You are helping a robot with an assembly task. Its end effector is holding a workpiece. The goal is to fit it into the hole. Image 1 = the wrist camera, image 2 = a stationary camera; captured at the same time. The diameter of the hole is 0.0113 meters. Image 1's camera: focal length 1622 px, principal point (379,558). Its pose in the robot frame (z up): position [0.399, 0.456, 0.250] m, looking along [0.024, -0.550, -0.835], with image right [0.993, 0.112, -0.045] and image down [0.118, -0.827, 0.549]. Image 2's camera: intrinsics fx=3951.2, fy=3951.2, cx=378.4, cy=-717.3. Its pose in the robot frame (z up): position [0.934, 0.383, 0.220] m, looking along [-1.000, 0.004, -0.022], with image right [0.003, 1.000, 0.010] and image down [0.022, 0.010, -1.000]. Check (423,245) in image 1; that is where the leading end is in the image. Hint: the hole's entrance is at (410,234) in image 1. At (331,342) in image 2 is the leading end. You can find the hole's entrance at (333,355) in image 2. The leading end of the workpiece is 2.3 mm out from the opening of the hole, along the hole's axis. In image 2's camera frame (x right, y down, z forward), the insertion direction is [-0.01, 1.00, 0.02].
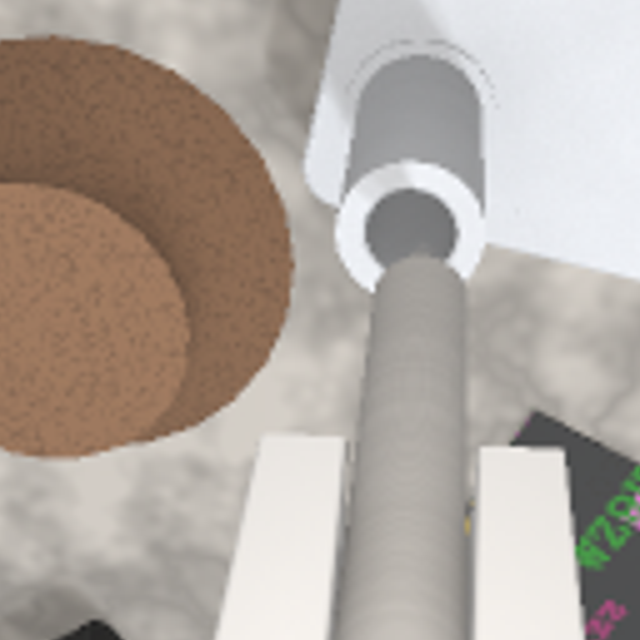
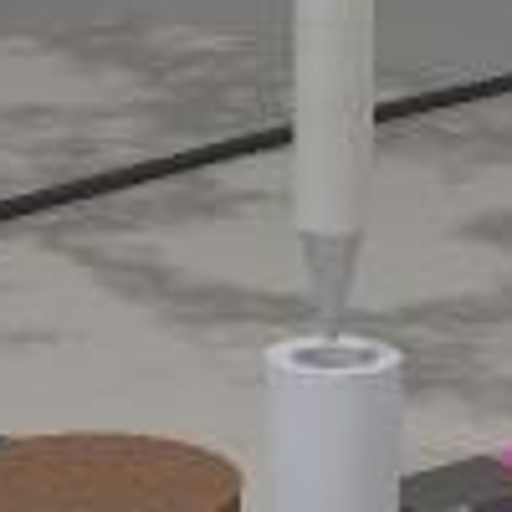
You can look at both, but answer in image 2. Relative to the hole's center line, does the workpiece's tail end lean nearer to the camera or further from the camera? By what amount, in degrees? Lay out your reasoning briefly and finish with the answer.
If it were straight, the workpiece would be seen about 74° from end-on
It's seen about 74° from end-on
Its tail end leans 74 - 74 = 0°
Final answer: 0 degrees
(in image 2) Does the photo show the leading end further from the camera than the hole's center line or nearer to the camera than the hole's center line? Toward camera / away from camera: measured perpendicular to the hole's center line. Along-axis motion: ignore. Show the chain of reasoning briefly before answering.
Image 2: leading end at (331,342), hole at (333,355)
Image 1: leading end at (423,245), hole at (410,234)
Let g be the gap along the axis, d the offset away from image 2's camera, and s the offset to the right in image 2
s ≈ -0.4 mm
In image 2 it looks 1.7 mm out along the axis: 0.96 g + 0.28 d = 1.7
In image 1 it looks 1.7 mm across the axis (right is positive): -1.0 d + 0.05 s = 1.7
Solving: g = 2.3 mm, d = -1.7 mm
Final answer: nearer
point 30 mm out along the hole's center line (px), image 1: (402,340)
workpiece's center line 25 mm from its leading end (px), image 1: (418,334)
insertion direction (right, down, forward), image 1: [0.05, -0.55, 0.83]
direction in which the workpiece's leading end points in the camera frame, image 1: [0.05, -0.55, 0.83]
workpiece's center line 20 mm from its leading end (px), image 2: (332,194)
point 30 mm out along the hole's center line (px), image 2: (336,134)
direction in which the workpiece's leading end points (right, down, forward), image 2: [-0.01, 1.00, 0.02]
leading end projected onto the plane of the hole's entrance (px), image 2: (330,358)
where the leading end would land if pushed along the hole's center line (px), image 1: (424,238)
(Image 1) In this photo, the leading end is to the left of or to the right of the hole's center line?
right
